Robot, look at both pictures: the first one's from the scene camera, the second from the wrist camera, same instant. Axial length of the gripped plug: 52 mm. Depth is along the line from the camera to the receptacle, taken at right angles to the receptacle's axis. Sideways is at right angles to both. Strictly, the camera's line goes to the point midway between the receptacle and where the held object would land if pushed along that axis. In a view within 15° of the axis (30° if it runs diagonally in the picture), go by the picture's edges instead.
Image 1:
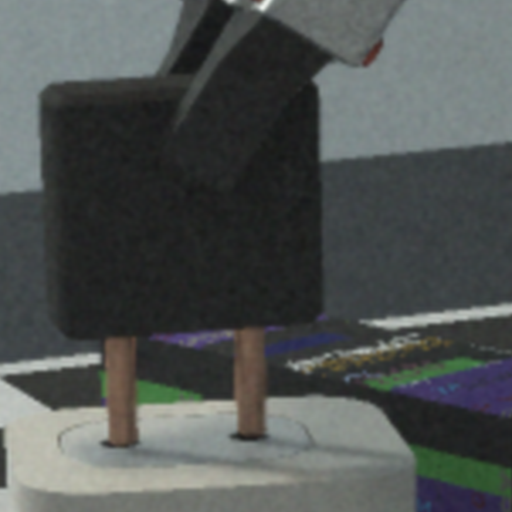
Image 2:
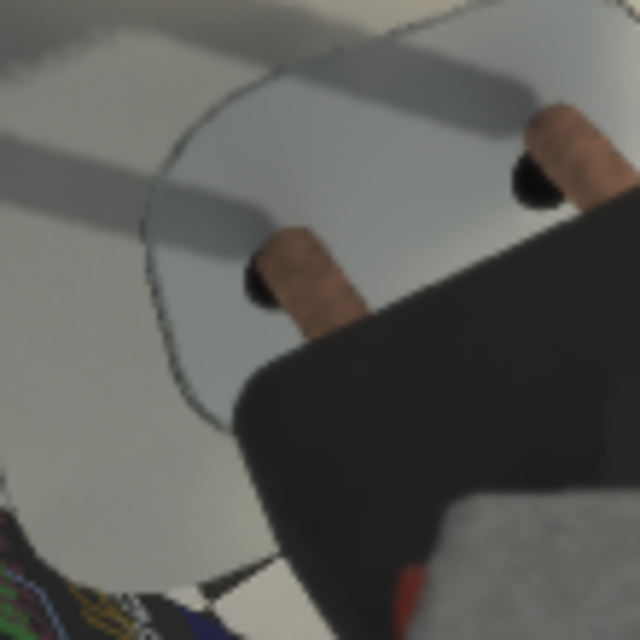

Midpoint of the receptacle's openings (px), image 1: (184, 439)
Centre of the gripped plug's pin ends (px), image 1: (188, 438)
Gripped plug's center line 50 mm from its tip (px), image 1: (177, 98)
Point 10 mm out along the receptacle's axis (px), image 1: (182, 373)
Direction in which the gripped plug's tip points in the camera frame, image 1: [0.05, 0.97, 0.23]
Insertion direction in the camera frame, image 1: [0.05, 0.97, 0.23]
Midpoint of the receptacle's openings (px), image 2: (421, 221)
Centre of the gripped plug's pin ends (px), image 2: (419, 189)
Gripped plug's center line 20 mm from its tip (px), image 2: (564, 362)
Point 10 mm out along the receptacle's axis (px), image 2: (489, 304)
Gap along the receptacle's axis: 1 mm
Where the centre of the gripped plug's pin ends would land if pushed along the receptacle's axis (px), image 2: (413, 181)
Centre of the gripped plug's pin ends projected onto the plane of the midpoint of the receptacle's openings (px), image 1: (188, 444)
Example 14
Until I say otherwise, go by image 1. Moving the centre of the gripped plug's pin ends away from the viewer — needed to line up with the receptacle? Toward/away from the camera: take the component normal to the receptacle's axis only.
Yes
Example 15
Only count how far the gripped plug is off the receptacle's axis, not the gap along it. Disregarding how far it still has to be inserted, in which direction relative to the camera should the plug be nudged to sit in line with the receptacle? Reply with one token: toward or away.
away
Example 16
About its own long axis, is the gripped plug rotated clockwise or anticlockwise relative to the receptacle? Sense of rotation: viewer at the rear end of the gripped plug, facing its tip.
Anticlockwise
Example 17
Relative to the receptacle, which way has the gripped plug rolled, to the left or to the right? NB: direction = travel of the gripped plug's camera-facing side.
Right
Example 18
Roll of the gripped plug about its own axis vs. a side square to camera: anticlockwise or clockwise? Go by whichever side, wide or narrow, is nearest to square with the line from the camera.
Anticlockwise
